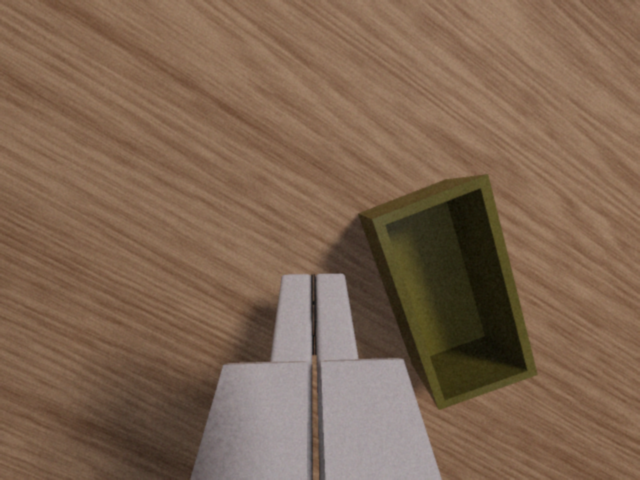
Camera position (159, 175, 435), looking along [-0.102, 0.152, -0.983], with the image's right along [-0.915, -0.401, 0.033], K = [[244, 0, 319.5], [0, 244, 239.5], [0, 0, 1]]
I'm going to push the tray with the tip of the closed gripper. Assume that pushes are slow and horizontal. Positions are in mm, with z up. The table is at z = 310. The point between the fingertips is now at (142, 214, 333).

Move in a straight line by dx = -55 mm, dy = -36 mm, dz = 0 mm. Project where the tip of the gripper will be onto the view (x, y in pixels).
(459, 266)

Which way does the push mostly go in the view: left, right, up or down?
right

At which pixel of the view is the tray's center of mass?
(438, 286)

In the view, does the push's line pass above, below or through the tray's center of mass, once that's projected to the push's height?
Above it

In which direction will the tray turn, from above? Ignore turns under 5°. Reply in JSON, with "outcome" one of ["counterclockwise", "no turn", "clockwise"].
{"outcome": "clockwise"}
